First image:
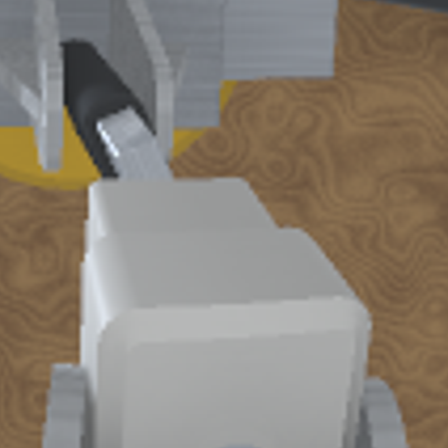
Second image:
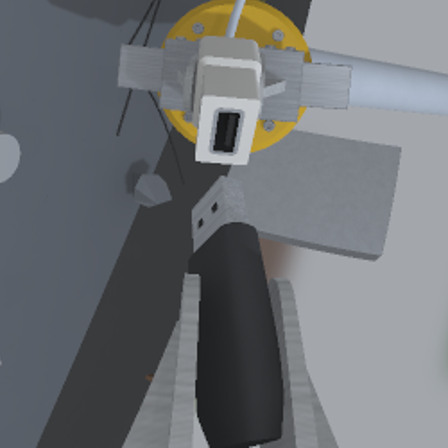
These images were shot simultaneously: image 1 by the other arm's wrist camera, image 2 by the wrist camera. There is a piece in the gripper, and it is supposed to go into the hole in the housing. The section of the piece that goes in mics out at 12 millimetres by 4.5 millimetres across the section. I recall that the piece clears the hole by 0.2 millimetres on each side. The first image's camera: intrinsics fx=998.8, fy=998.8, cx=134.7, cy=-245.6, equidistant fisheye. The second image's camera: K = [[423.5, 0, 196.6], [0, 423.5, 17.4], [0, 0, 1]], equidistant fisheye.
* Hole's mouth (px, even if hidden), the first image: [164, 290]
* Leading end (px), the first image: [157, 195]
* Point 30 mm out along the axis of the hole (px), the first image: [124, 173]
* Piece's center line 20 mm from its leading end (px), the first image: [117, 138]
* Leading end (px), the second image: [215, 196]
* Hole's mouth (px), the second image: [226, 132]
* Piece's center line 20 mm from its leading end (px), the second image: [225, 284]
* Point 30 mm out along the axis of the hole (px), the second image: [227, 237]
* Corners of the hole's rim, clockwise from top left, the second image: [218, 111], [240, 113], [233, 152], [212, 150]
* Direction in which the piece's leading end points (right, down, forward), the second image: [-0.06, -0.43, 0.90]
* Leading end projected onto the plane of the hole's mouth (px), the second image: [216, 129]
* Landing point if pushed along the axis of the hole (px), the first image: [193, 280]
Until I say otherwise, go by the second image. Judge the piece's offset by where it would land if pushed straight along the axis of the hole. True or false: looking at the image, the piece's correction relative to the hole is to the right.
True
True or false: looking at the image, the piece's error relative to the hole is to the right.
False
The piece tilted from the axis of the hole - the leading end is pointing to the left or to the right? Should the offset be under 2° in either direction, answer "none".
Left
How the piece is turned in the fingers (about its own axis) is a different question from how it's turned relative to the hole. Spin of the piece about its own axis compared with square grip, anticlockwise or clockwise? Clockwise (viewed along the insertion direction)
Clockwise
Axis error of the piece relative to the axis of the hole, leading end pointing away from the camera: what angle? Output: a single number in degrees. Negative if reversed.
-1
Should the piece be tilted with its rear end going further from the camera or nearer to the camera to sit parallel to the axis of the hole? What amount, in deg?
1° nearer
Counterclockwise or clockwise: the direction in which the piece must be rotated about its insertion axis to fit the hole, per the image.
counterclockwise
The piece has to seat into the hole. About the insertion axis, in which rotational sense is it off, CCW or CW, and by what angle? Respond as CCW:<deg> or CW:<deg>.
CW:24
